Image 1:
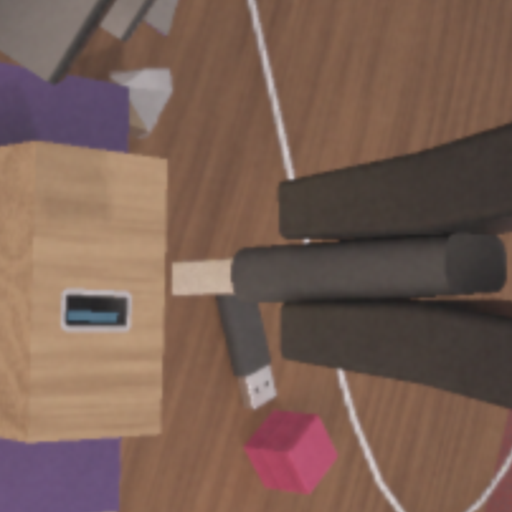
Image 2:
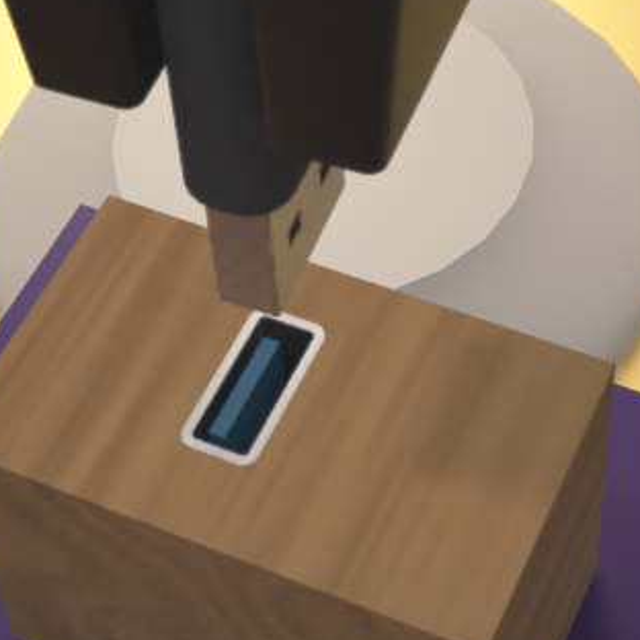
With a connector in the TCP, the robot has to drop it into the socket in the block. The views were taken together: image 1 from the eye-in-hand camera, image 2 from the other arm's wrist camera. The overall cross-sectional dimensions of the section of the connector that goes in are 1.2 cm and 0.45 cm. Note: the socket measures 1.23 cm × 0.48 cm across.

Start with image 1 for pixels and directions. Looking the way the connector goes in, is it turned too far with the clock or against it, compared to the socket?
Against it
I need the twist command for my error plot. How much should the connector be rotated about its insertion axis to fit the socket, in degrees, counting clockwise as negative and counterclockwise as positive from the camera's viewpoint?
-3.2°
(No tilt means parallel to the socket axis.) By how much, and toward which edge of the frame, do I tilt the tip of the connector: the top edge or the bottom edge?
1.7° toward the top edge
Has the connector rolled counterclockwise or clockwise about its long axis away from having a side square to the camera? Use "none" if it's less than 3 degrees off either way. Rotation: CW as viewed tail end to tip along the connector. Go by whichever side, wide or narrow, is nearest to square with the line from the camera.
none
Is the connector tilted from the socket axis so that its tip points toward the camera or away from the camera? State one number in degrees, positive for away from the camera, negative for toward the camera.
-1.1
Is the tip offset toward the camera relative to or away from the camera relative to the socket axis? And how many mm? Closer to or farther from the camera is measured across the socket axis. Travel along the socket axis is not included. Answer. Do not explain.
1.3 mm away
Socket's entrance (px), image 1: (96, 310)
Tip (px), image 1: (201, 278)
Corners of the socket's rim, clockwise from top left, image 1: (65, 293), (127, 296), (126, 327), (64, 326)
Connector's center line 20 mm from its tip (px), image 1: (314, 272)
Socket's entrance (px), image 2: (254, 384)
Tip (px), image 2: (283, 241)
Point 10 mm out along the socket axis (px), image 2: (242, 306)
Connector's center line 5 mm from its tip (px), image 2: (278, 195)
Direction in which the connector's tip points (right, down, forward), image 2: [0.02, 0.60, 0.80]
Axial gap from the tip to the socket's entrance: 21.1 mm
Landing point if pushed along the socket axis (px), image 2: (304, 416)
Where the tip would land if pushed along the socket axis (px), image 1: (103, 279)
